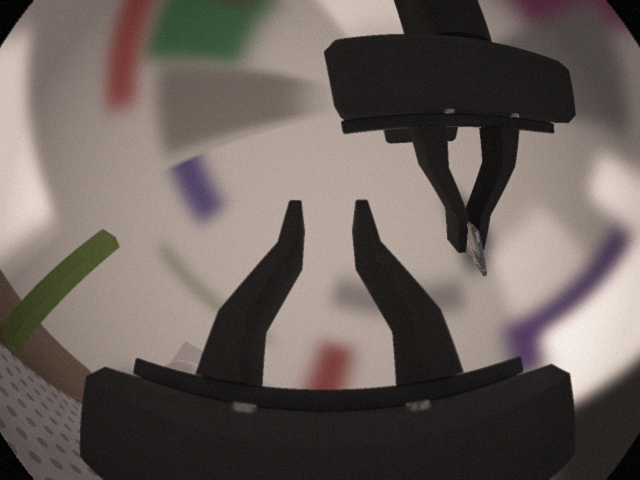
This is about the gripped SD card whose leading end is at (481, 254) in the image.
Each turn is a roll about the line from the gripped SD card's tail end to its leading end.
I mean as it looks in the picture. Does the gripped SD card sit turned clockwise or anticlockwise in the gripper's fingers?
Anticlockwise

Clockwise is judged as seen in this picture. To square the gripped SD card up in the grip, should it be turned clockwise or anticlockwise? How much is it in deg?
17° clockwise

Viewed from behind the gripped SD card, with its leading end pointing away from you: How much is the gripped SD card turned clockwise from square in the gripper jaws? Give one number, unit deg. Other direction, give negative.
17
